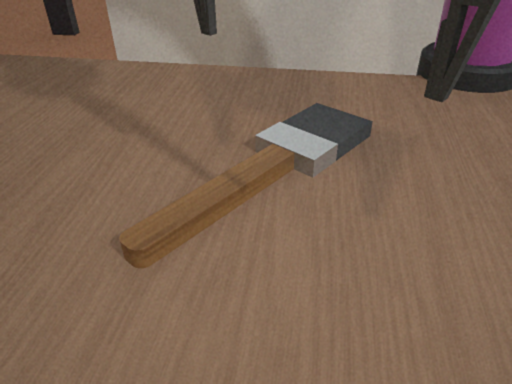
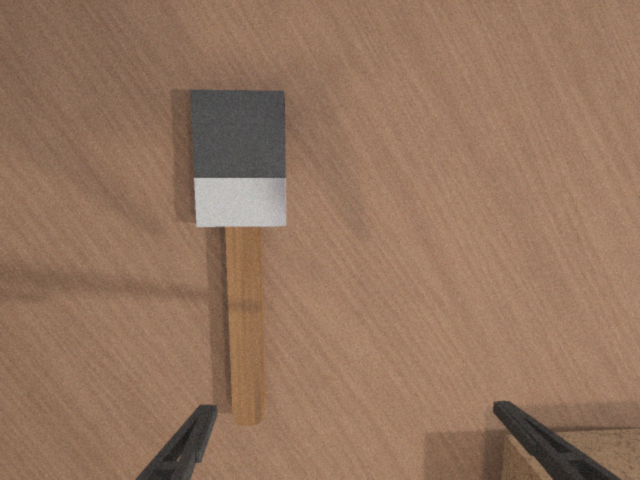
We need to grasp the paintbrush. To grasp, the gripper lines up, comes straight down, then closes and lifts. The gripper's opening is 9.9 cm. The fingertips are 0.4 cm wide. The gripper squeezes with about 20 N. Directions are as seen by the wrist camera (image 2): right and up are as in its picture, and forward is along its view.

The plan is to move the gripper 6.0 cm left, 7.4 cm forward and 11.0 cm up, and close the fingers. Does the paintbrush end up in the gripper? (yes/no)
yes
